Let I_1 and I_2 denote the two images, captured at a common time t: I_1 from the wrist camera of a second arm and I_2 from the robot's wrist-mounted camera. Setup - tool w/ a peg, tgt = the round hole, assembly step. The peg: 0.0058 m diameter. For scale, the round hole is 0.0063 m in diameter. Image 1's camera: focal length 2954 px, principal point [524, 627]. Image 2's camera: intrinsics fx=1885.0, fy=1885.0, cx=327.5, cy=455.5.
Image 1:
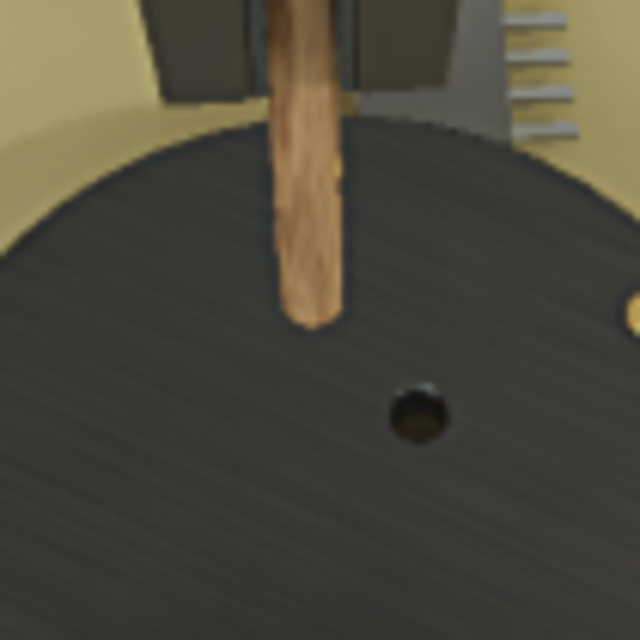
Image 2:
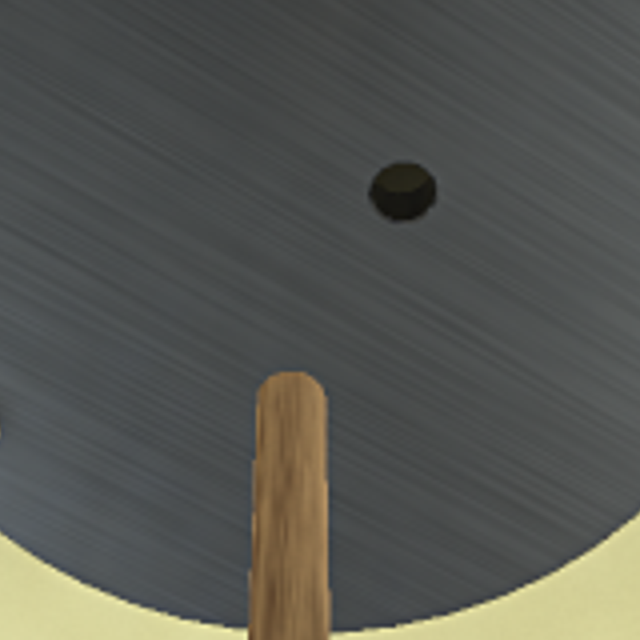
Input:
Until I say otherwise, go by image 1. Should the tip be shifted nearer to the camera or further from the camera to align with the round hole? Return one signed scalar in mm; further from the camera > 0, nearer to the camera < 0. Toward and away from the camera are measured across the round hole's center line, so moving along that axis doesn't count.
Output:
3.8

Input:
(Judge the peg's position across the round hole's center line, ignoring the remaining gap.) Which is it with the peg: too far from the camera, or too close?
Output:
Too close to the camera, 3.8 mm.
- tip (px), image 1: [312, 298]
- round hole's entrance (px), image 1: [418, 414]
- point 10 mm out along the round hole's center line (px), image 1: [419, 371]
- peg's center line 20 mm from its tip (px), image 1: [307, 192]
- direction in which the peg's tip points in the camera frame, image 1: [-0.04, 0.37, 0.93]
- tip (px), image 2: [291, 400]
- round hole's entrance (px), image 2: [403, 193]
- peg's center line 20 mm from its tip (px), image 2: [290, 542]
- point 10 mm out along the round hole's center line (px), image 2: [408, 241]
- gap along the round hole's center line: 33.1 mm
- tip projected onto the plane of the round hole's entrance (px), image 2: [292, 219]
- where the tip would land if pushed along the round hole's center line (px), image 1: [319, 447]
